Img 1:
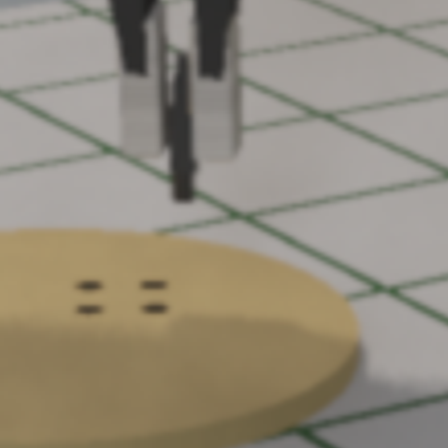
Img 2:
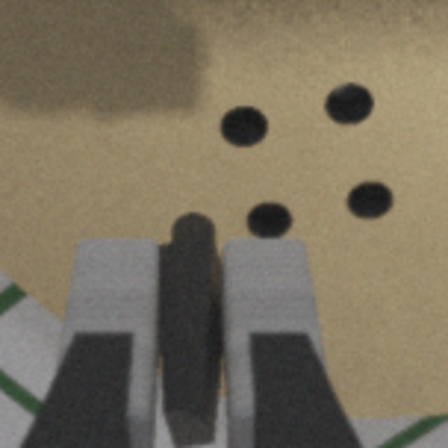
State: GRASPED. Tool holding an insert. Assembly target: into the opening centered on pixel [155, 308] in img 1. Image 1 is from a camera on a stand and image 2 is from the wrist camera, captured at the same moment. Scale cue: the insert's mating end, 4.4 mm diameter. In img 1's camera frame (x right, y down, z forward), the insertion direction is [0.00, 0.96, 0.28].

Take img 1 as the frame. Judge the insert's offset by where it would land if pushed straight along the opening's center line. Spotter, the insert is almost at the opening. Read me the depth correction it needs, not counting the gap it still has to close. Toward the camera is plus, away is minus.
-2.4 mm
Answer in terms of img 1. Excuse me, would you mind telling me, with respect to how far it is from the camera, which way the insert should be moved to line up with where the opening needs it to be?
Farther from the camera
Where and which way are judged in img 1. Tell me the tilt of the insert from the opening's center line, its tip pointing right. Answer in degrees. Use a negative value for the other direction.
-1
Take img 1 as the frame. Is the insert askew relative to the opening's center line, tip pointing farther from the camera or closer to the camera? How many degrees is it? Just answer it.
0°
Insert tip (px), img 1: (183, 200)
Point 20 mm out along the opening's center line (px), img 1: (154, 204)
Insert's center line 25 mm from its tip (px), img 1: (184, 67)
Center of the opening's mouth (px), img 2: (244, 126)
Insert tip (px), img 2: (193, 230)
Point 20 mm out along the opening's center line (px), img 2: (250, 230)
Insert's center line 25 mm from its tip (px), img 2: (189, 408)
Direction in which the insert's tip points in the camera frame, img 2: [0.02, -0.50, 0.87]
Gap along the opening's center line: 21.6 mm
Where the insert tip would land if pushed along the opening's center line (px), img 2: (193, 117)
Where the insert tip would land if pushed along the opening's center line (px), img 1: (184, 312)
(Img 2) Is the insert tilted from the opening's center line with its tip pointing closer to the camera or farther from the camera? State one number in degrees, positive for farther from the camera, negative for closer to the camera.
0
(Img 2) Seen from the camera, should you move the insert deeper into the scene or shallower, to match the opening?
Deeper
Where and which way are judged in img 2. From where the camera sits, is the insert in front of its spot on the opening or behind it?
in front
